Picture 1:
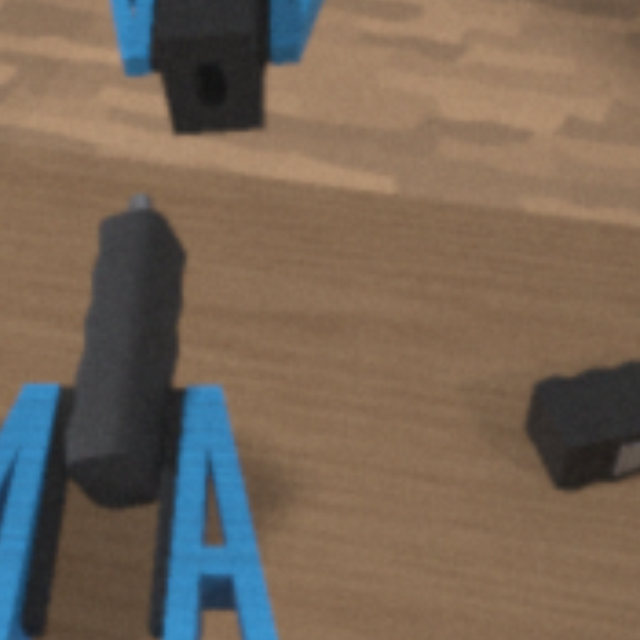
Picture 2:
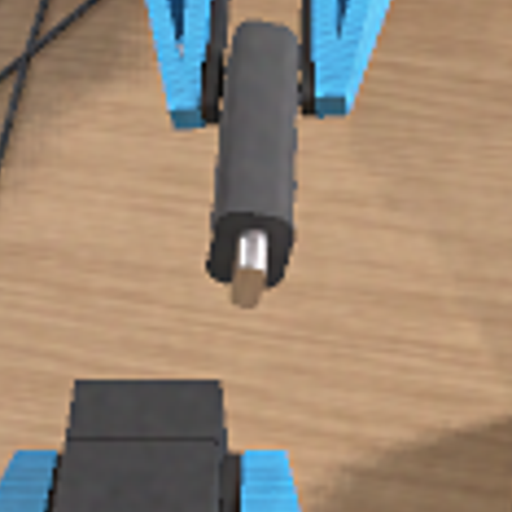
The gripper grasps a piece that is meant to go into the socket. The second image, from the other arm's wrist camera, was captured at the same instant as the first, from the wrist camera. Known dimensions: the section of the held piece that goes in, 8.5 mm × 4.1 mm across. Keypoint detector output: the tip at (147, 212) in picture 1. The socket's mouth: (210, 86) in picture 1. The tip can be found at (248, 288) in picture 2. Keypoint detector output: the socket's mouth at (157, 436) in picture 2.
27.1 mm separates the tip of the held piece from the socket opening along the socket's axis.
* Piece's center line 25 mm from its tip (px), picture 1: (132, 332)
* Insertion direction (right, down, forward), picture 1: [0.00, -0.77, 0.64]
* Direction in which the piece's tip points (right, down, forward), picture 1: [0.00, -0.77, 0.64]
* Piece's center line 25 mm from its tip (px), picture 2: (255, 163)
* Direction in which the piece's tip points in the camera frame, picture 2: [0.00, 0.78, -0.63]
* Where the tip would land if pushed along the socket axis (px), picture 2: (238, 451)
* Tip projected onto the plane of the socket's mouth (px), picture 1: (160, 104)
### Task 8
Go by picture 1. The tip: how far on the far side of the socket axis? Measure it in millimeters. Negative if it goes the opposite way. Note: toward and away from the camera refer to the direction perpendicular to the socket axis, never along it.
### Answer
5
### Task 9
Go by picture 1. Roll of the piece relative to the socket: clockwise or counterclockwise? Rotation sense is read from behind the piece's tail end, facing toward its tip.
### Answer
Counterclockwise
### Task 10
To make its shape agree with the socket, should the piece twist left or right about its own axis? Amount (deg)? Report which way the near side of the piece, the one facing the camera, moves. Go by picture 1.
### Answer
13 deg right
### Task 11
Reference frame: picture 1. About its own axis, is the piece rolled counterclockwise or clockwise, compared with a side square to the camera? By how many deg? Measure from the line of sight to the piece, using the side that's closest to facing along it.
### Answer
29 deg counterclockwise
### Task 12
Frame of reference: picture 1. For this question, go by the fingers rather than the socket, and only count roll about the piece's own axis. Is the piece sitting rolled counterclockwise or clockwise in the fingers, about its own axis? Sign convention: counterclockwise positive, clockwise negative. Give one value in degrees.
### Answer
19
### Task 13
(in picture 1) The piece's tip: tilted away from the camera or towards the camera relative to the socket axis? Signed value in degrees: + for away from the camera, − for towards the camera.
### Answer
0
